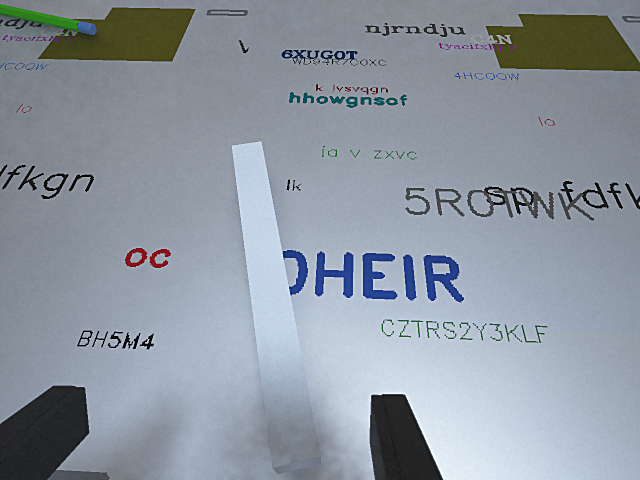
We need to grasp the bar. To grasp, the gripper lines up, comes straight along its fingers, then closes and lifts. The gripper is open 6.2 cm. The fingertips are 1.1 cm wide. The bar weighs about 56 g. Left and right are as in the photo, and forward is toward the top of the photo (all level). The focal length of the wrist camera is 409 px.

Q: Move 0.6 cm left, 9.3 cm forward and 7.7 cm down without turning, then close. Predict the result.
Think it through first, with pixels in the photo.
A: Open fingertips: (207, 250) and (330, 252)
Their height above the table: 1.2 cm
Way in: clear.
The fingers overlap it by 2.0 cm from their tips.
Width at the pads: 2.2 cm
Once gripped, the pads press on it head-on.
Weight: about 56 g
Center of mass: (268, 275)
The pads can hold that.
Answer: It's held firmly, and lifts cleanly.
